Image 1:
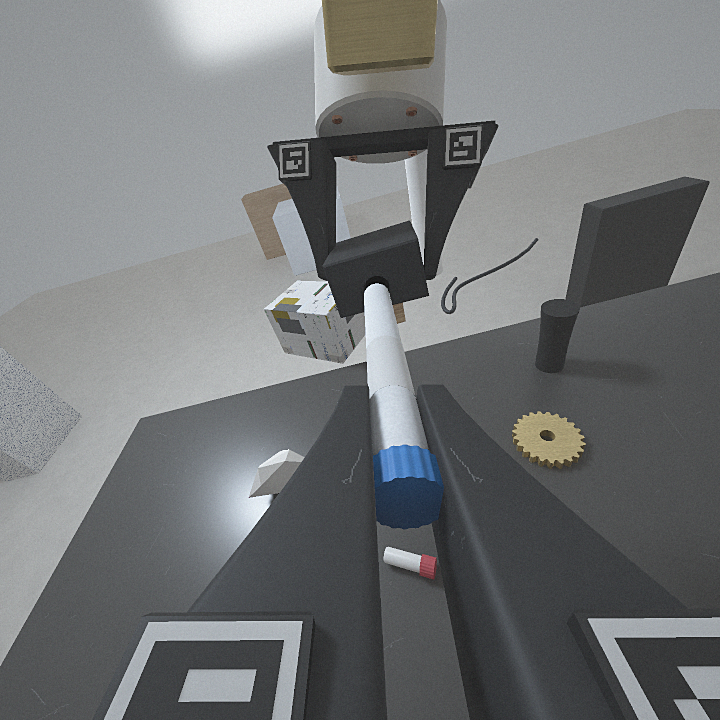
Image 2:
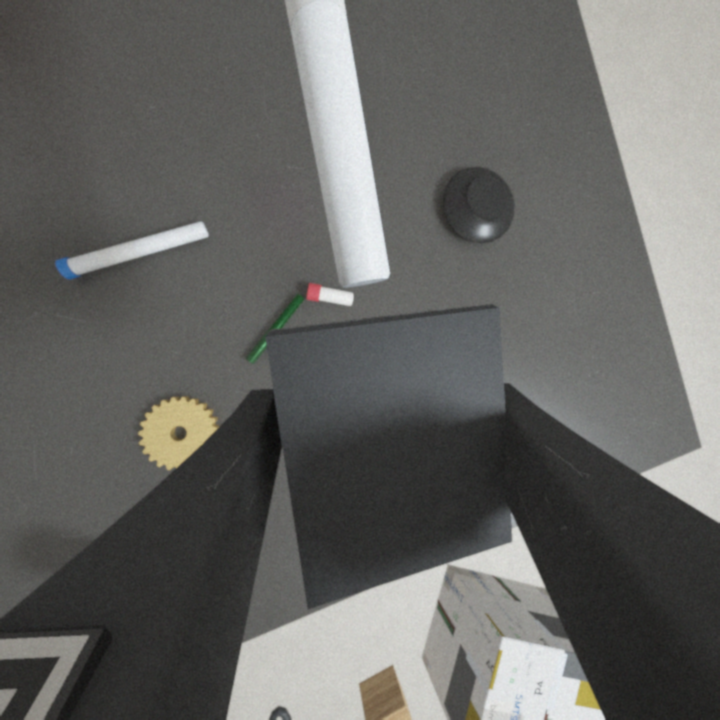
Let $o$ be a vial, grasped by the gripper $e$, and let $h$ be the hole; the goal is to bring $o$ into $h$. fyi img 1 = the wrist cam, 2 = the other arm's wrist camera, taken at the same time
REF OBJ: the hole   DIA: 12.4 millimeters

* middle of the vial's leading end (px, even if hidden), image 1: (376, 295)
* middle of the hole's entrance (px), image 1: (376, 289)
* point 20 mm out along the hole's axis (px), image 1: (376, 304)
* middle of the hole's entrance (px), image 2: (368, 318)
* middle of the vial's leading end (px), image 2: (365, 282)
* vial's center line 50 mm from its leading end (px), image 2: (321, 42)
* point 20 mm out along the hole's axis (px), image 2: (359, 229)
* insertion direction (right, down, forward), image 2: [0.12, 0.98, 0.13]
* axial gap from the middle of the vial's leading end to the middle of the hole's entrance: 0.008 m
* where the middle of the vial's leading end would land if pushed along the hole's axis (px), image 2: (369, 318)
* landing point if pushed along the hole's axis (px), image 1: (376, 289)

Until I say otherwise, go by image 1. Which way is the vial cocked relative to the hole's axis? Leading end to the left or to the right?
left

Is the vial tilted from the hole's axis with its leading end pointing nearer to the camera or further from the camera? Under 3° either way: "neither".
neither

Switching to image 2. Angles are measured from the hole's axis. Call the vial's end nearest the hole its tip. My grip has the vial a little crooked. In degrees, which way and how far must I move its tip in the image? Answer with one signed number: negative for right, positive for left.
4.0°
